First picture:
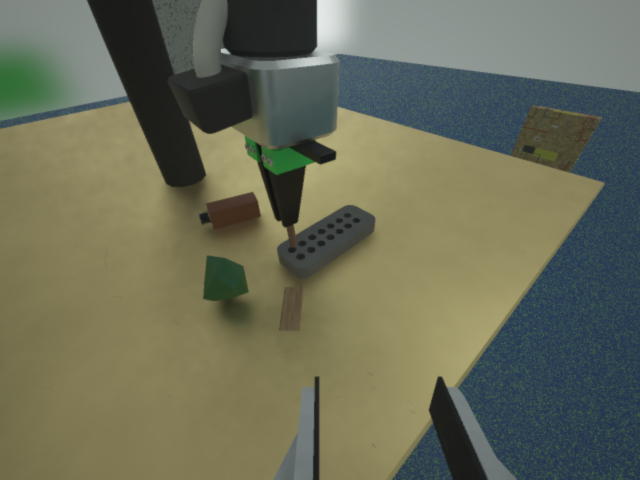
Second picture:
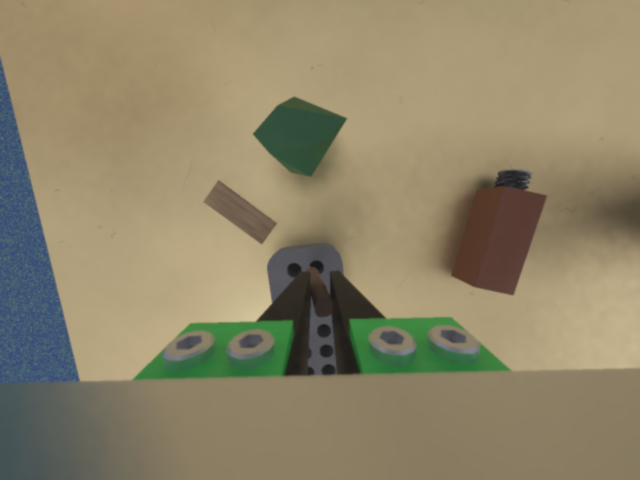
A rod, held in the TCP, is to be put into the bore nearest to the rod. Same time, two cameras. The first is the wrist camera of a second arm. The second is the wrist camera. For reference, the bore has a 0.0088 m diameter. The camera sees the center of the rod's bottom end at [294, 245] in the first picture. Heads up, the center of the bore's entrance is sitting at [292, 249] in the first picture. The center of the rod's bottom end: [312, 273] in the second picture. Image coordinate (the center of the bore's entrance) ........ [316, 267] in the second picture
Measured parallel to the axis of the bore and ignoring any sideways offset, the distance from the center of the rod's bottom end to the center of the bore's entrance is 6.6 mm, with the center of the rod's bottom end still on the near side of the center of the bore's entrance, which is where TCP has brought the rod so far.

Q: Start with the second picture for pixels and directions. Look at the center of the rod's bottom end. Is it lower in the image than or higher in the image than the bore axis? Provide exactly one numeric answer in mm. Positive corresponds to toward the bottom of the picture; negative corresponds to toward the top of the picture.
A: 1.6

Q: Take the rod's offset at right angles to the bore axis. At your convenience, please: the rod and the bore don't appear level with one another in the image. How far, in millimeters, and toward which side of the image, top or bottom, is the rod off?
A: Toward the bottom, 1.6 mm

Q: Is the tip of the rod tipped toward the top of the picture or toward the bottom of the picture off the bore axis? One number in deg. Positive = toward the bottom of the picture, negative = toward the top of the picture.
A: 0.4

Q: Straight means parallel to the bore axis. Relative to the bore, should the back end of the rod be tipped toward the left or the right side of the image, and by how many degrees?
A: Toward the left side, 7.1 degrees

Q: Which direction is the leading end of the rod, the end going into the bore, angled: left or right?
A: left
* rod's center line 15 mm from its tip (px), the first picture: [291, 232]
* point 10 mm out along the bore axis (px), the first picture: [290, 242]
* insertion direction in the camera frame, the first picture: [0.04, 0.75, 0.66]
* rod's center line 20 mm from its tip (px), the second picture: [316, 284]
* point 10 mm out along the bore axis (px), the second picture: [316, 272]
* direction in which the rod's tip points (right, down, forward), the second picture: [-0.13, -0.12, 0.98]
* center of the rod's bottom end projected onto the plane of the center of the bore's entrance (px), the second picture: [312, 270]
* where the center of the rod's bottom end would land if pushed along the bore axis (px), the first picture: [294, 250]

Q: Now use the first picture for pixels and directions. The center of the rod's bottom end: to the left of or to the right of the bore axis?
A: right

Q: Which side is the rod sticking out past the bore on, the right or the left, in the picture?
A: right
